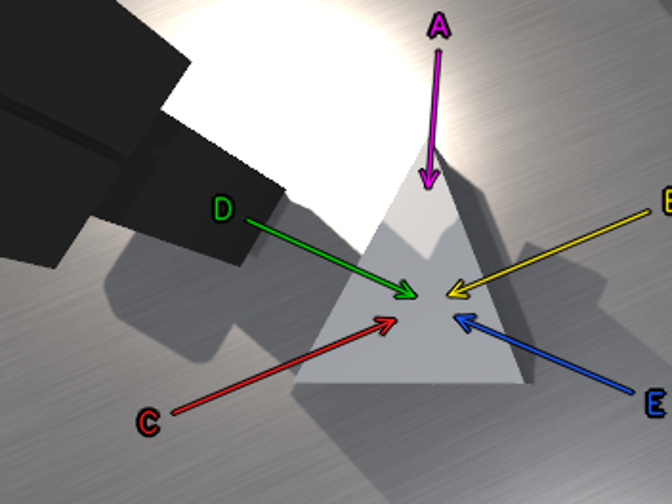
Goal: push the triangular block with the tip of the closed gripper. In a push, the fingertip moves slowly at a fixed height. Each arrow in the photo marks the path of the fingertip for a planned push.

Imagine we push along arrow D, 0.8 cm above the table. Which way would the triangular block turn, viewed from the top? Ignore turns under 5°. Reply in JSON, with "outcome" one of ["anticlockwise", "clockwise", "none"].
{"outcome": "none"}
